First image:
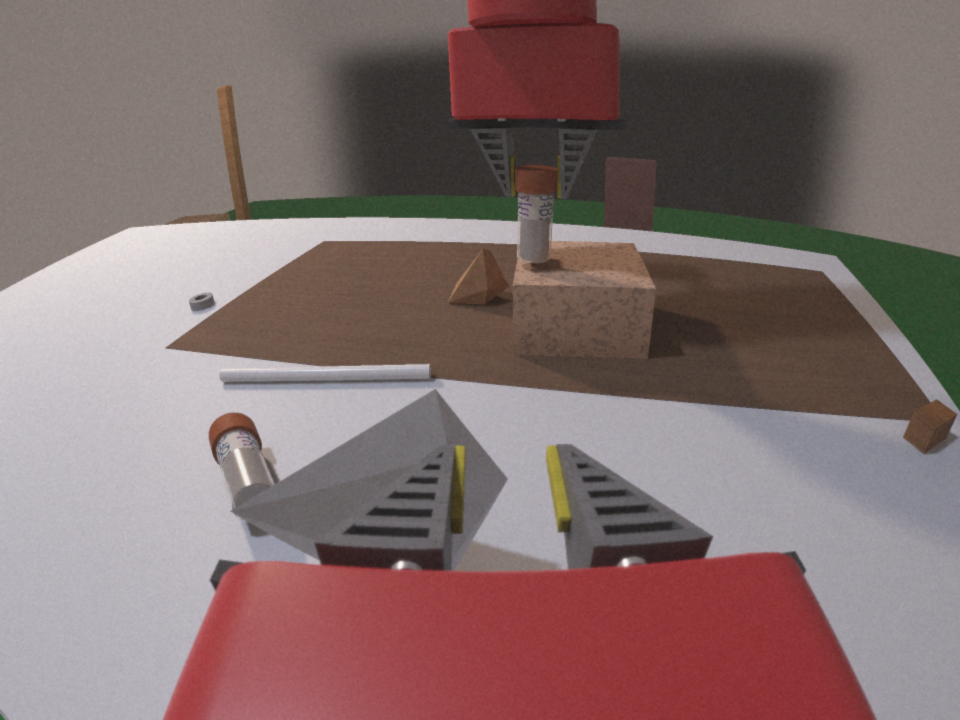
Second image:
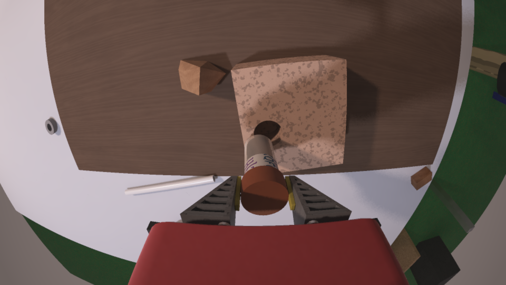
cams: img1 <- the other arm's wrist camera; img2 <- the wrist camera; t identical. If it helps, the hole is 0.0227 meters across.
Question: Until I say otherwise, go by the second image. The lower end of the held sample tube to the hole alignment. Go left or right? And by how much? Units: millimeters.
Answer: right, 8.5 mm
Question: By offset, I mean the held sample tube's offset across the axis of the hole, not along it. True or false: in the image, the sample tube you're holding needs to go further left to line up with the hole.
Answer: False
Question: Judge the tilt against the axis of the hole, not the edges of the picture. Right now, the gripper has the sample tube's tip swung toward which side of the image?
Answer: Left
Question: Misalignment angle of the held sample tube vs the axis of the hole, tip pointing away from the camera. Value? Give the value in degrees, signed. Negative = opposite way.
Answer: -1
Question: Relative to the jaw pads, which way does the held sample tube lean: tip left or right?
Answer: left
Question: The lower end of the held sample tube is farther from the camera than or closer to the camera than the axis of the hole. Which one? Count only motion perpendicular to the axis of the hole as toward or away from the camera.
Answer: farther
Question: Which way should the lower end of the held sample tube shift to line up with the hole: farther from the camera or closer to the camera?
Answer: closer
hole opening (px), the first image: (547, 263)
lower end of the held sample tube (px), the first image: (533, 258)
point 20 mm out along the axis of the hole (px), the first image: (547, 234)
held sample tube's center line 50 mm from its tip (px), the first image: (536, 181)
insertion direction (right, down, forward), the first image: [0.04, 0.87, 0.50]
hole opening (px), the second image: (268, 134)
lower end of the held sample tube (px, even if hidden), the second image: (258, 146)
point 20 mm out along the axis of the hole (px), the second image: (270, 146)
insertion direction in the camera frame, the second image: [0.00, -0.46, 0.89]
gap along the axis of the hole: 5.9 mm
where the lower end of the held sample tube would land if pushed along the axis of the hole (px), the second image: (258, 143)
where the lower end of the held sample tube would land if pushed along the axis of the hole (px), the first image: (534, 267)
